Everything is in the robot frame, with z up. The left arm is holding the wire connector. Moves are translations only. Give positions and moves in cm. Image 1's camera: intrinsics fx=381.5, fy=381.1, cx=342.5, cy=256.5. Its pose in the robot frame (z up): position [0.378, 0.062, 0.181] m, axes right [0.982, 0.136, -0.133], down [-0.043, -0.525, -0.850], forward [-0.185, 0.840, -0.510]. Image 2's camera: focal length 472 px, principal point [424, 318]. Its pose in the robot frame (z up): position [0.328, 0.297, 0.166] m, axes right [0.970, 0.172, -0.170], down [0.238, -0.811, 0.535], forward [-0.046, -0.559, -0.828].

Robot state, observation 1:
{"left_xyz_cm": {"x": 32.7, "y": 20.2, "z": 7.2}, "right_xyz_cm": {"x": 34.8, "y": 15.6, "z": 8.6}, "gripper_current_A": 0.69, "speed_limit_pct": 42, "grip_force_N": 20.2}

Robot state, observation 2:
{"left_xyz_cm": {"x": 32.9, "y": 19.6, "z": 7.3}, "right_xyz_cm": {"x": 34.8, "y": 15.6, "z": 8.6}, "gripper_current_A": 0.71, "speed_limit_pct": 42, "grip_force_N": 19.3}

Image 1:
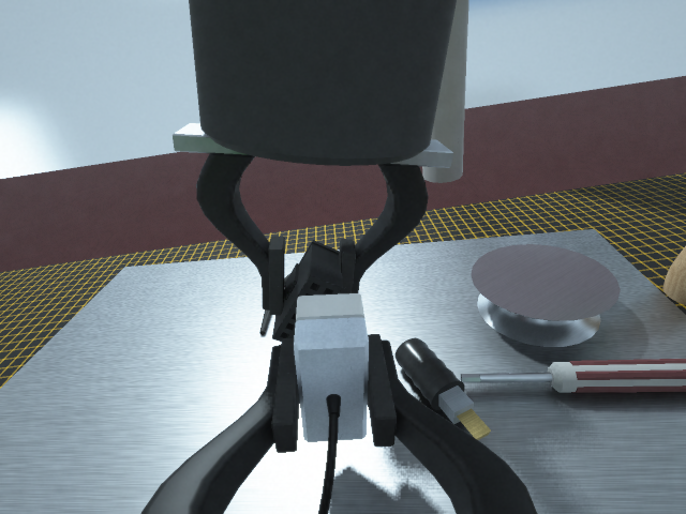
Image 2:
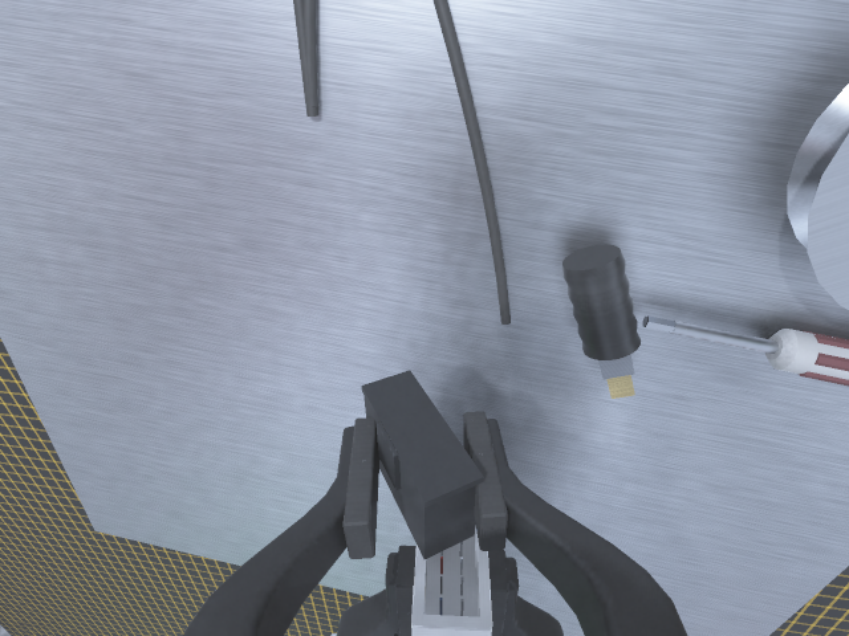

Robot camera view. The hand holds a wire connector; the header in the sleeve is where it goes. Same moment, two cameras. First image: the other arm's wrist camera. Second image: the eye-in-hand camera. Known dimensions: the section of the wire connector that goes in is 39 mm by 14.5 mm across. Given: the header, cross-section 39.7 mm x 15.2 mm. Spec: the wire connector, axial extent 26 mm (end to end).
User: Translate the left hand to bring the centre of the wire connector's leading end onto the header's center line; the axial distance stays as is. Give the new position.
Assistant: {"x": 33.9, "y": 19.8, "z": 7.5}
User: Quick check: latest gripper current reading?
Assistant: 0.71 A
